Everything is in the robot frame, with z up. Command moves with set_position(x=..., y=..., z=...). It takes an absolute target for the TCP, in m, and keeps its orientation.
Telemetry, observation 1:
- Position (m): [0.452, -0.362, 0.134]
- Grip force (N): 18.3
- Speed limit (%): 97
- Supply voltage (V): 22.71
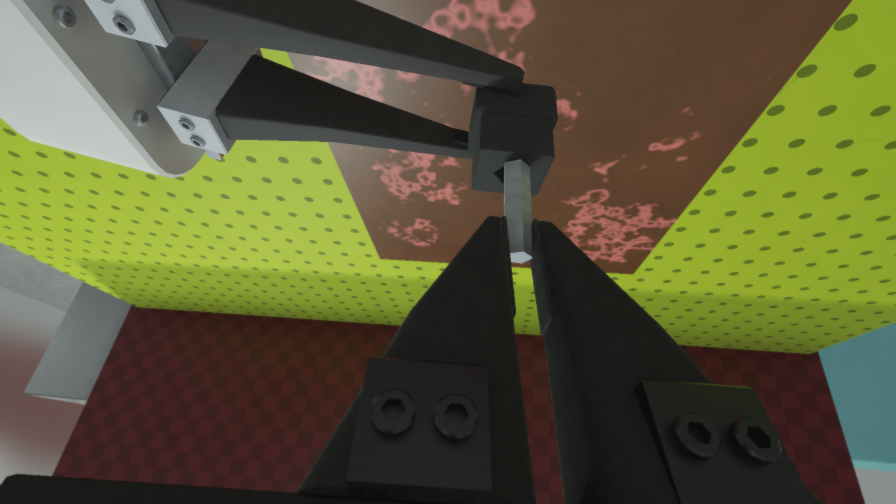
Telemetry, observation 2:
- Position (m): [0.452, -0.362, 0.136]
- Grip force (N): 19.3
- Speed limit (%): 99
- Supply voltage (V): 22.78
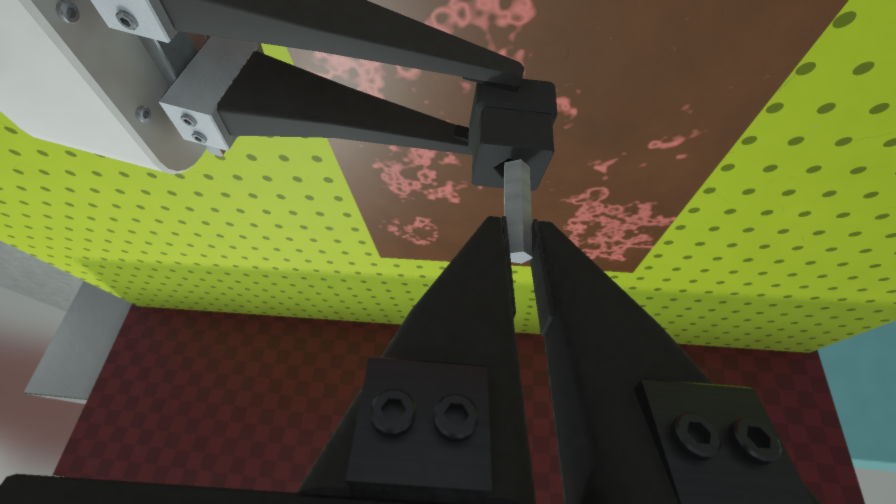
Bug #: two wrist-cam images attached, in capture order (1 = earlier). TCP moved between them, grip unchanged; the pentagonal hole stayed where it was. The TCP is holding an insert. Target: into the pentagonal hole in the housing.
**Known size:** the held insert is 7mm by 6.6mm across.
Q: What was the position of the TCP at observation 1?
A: [0.452, -0.362, 0.134]
